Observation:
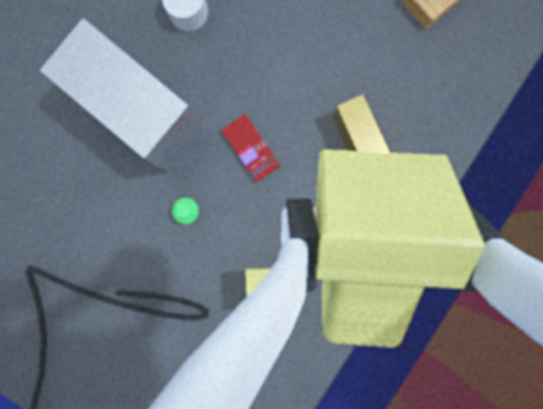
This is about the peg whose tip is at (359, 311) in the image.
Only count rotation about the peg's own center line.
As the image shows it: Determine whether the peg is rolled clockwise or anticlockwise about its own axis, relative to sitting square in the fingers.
clockwise

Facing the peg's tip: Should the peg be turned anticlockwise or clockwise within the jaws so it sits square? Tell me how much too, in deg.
clockwise, 5 degrees
